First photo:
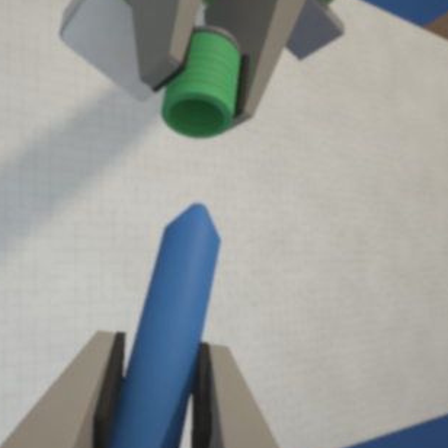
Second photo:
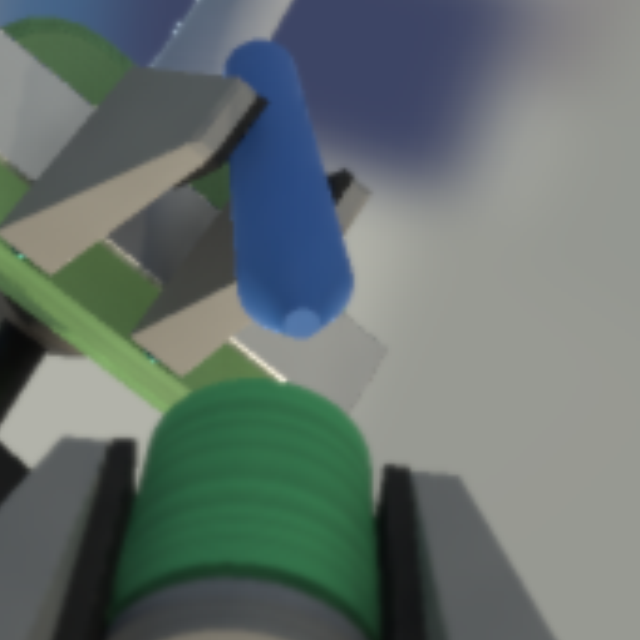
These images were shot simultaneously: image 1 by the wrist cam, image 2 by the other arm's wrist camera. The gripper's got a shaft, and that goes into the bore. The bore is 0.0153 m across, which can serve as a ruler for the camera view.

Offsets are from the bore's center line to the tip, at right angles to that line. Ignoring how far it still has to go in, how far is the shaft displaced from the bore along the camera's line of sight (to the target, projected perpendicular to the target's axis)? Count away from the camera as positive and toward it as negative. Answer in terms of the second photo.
+2.6 mm

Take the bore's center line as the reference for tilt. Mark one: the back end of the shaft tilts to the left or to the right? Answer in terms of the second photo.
left

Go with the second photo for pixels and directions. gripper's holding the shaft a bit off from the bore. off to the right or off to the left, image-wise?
to the right
